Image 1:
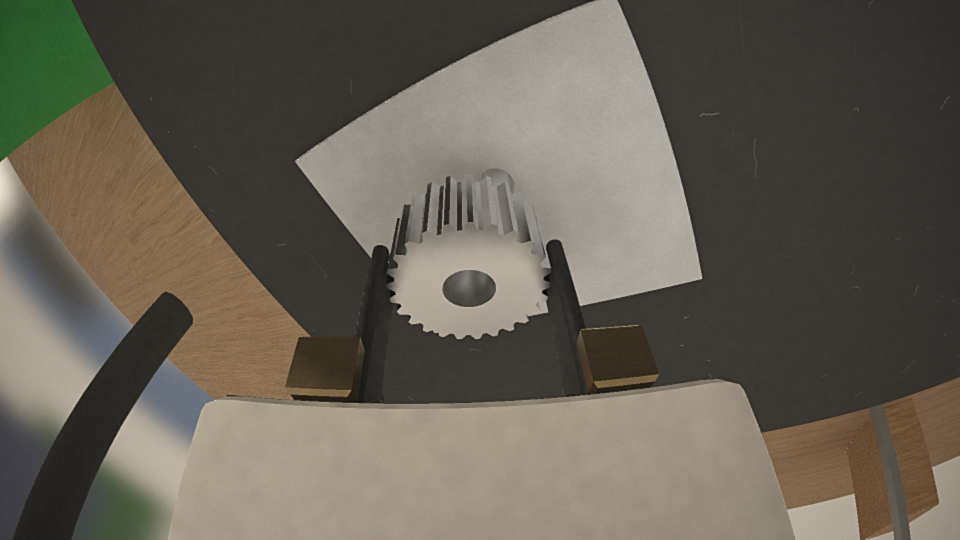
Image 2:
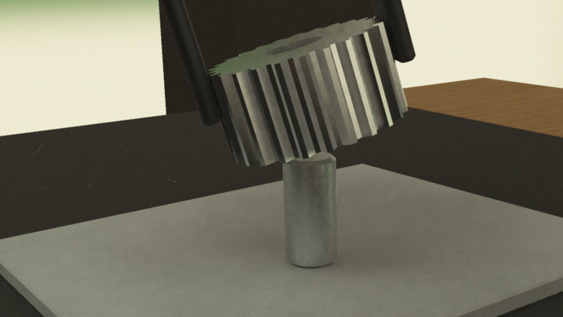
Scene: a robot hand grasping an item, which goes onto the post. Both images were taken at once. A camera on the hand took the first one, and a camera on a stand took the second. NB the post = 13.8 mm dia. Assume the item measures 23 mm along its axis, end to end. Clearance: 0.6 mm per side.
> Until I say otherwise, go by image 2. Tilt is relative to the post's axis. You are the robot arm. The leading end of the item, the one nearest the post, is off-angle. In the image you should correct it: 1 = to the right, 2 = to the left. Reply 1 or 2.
2

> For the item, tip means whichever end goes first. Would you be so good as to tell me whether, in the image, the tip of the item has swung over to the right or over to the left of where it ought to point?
It has swung 15.1° over to the right.

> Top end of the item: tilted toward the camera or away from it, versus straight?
Toward

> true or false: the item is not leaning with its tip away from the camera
false

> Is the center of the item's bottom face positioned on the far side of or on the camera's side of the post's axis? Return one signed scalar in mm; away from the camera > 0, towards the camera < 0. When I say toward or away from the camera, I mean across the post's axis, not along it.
1

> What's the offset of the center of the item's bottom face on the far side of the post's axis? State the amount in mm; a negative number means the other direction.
1
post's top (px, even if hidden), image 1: (480, 226)
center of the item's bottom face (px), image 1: (467, 237)
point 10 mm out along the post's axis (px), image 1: (473, 245)
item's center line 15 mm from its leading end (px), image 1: (468, 269)
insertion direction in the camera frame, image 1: [0.22, -0.67, 0.71]
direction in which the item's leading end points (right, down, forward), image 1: [-0.04, -0.69, 0.72]
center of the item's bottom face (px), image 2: (319, 131)
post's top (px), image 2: (309, 155)
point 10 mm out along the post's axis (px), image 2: (308, 117)
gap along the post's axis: 6 mm
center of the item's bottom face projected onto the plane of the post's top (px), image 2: (320, 155)
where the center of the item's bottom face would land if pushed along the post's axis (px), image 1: (472, 225)

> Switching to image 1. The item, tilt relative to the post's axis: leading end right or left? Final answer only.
left
